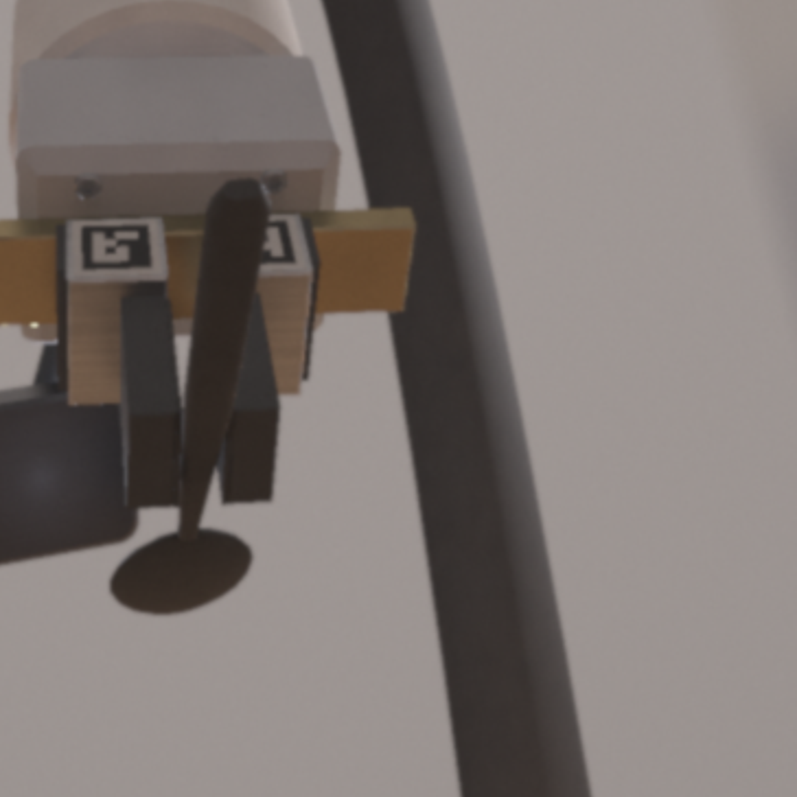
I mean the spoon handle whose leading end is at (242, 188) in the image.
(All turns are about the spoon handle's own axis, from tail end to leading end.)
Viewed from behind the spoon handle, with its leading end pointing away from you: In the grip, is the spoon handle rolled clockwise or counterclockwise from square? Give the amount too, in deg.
clockwise, 5.6 deg

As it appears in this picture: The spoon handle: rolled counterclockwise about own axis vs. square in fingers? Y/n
yes
